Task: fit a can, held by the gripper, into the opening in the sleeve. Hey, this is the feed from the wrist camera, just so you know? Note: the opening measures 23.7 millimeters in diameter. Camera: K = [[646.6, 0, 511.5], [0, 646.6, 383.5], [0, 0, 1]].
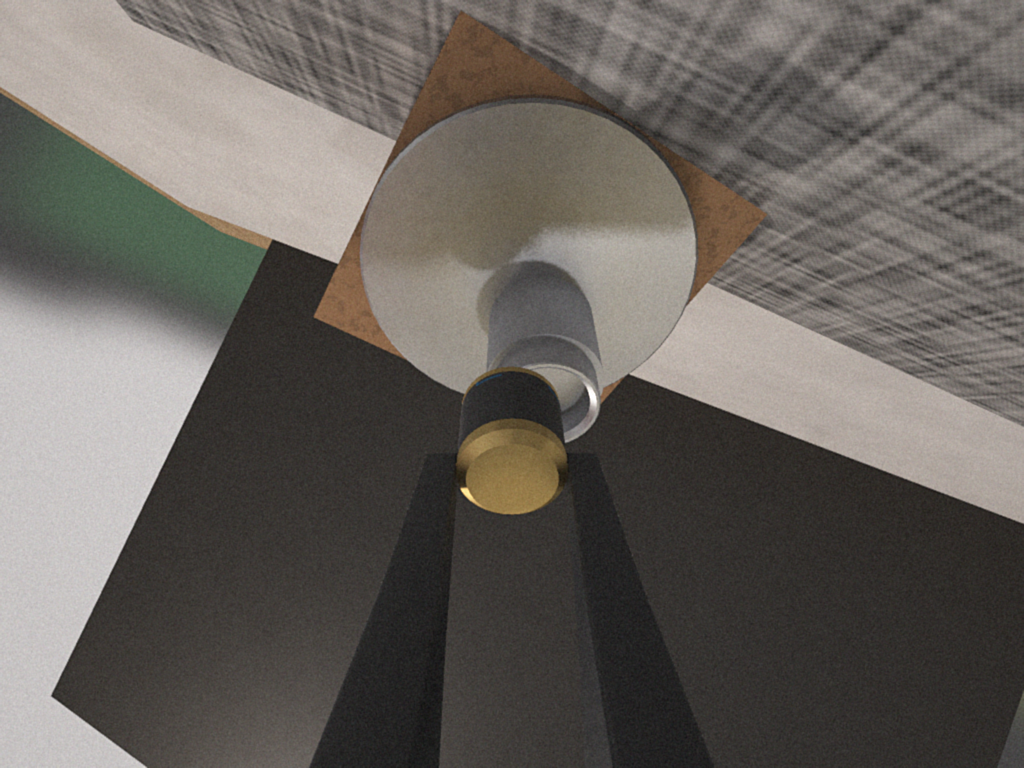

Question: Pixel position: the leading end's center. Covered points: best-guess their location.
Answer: [510, 402]
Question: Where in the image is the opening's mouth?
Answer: [546, 407]
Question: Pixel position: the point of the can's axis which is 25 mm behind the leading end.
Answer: [512, 477]
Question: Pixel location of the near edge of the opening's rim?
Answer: [545, 371]
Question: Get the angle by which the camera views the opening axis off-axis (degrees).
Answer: 40°
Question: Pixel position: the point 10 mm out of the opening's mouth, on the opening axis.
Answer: [548, 432]
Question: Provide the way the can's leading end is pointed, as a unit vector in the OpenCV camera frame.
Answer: [-0.01, -0.55, 0.84]
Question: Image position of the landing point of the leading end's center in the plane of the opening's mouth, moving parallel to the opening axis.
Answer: [511, 351]
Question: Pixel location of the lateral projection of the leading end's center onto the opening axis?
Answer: [550, 461]
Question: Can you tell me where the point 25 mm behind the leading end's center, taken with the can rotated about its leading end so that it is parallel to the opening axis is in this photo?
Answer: [510, 484]
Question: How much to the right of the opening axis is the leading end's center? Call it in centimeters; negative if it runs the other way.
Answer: -0.86
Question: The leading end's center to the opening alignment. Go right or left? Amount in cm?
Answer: Right, 0.86 cm
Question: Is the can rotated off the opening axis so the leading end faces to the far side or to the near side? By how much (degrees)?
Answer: Far side, 4°
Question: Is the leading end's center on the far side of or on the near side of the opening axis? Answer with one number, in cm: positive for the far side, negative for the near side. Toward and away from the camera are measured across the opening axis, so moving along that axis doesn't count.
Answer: -1.85
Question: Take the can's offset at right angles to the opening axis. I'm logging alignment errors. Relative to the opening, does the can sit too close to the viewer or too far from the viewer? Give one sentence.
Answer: It sits too close to the viewer.
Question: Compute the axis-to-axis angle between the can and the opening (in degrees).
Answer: 4°
